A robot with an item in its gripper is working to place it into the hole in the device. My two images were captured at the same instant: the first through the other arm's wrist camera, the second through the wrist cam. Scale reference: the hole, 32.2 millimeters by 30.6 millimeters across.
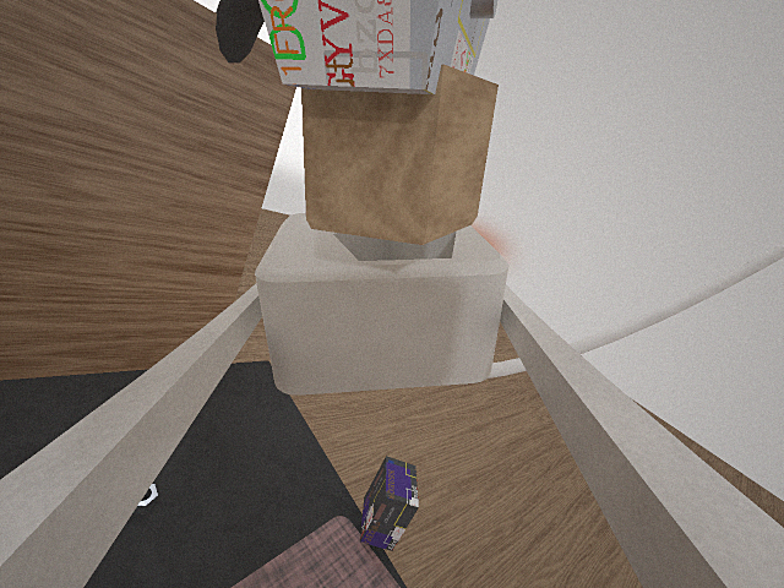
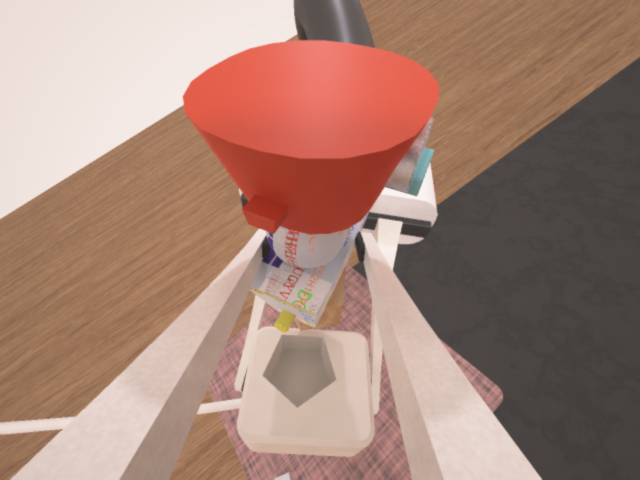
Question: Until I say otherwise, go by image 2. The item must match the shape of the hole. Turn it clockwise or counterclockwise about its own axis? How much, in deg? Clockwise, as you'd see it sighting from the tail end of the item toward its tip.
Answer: Counterclockwise, 22.9°

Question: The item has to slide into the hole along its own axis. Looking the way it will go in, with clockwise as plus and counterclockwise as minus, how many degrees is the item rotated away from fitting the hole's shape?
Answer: +22.9°

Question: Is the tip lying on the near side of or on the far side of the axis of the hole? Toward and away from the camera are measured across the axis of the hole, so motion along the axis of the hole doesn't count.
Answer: Far side

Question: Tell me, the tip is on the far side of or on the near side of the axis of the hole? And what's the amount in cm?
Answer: Far side, 2.45 cm

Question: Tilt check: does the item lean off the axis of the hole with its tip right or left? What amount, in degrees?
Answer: Right, 3.2°

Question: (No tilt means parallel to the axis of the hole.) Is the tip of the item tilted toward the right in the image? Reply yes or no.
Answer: yes

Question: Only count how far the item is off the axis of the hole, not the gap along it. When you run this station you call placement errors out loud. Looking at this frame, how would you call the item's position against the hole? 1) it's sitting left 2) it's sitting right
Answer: 2

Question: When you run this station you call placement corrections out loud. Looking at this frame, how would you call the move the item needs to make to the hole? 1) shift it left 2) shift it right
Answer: 1

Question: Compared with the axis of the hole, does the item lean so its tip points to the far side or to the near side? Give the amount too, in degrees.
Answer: Far side, 2.3°
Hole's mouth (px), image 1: [398, 238]
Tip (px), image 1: [388, 220]
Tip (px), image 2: [315, 304]
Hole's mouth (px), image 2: [300, 365]
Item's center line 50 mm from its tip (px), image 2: [315, 235]
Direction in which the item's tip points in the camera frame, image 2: [-0.01, 0.64, 0.77]
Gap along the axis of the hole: 1.16 cm
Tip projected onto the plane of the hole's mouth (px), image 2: [313, 316]
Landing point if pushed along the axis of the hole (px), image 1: [388, 281]

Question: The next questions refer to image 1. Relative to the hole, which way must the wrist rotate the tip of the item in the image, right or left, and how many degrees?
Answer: Right, 3.1 degrees

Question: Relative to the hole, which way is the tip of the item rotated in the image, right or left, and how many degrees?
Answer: Left, 3.1 degrees

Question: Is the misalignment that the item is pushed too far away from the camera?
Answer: No

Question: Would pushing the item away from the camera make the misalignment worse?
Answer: No
